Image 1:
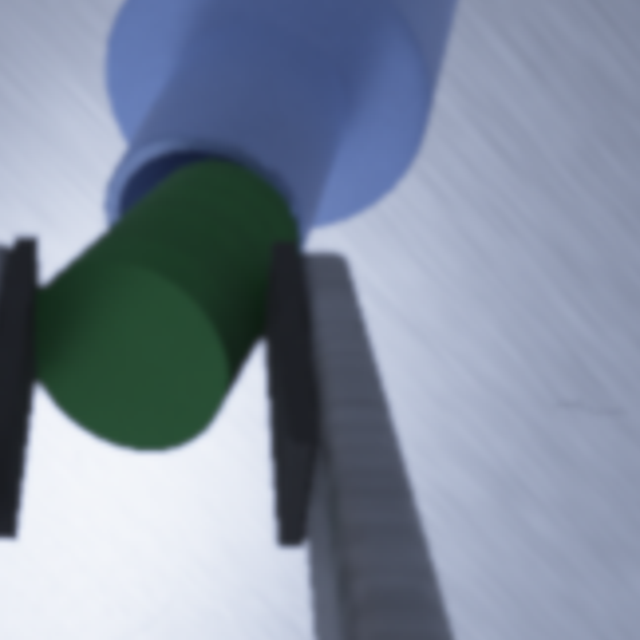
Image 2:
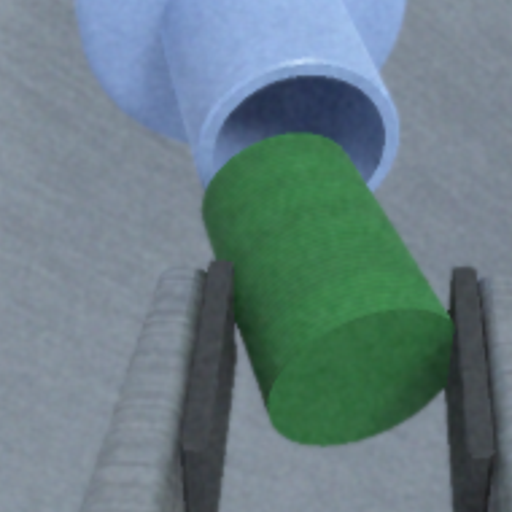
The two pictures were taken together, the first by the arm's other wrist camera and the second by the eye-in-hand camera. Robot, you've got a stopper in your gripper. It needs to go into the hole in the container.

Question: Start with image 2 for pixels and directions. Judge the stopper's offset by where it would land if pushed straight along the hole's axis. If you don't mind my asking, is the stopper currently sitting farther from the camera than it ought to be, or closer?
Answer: farther
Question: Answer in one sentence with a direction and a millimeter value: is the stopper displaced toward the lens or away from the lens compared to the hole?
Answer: It is displaced 1.2 mm away from the lens.
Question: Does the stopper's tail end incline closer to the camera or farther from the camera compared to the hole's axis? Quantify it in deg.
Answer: 8.8° farther
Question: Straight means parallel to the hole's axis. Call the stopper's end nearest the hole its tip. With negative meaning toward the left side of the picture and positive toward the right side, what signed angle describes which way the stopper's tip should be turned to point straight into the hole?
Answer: +4.5°
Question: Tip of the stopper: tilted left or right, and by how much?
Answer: Left by 4.5°
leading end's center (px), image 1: [223, 236]
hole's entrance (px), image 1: [202, 226]
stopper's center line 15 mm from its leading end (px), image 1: [170, 302]
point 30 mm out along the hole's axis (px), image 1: [120, 405]
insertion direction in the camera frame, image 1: [0.26, -0.54, 0.80]
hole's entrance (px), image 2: [300, 150]
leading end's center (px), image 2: [278, 194]
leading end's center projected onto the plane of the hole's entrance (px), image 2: [270, 171]
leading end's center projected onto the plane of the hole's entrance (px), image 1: [233, 214]
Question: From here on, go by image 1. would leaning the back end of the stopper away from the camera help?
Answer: yes
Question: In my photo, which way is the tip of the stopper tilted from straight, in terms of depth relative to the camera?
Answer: Away from the camera
